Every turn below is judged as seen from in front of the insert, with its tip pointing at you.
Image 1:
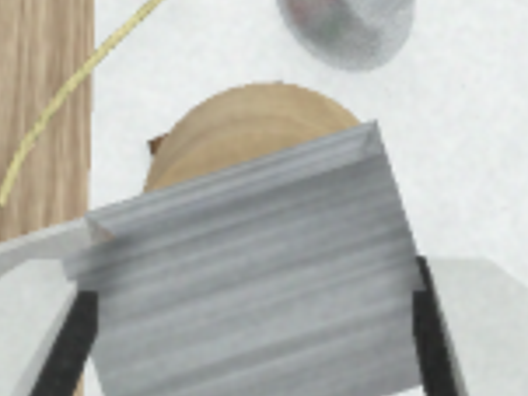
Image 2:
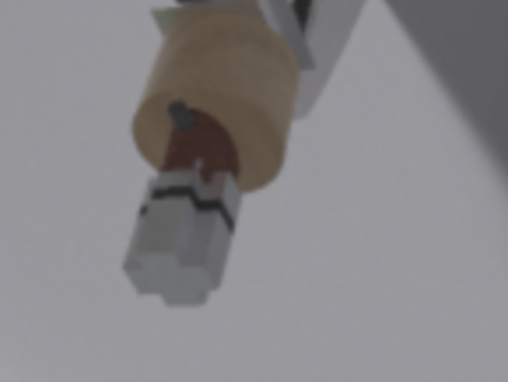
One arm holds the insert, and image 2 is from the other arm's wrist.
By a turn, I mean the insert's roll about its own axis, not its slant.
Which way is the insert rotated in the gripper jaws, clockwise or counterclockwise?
Clockwise
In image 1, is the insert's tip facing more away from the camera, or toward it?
Away
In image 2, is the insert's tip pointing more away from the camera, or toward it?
Toward
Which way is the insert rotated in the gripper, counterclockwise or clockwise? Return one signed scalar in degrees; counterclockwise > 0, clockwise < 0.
-18
